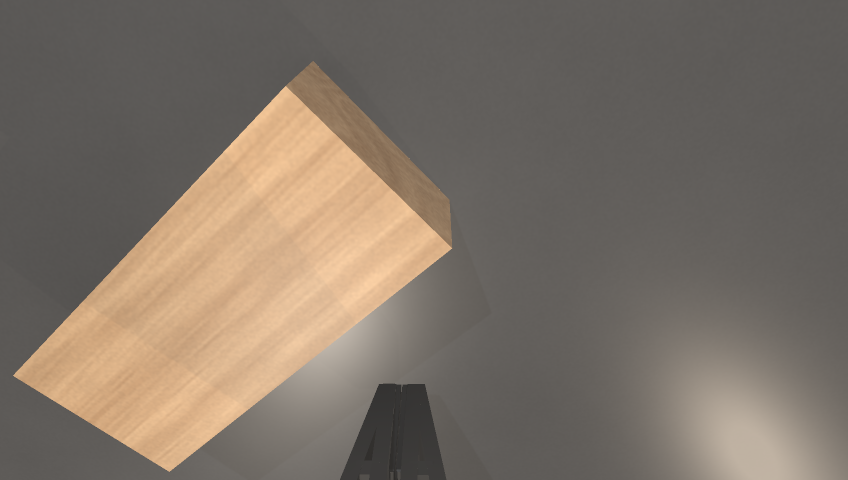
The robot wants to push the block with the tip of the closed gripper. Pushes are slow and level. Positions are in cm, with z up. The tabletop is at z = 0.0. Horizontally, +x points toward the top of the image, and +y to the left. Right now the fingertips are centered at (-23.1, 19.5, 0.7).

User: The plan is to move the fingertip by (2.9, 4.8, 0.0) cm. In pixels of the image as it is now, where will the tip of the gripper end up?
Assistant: (167, 304)

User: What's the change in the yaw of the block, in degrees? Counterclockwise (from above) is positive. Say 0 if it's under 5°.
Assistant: -42
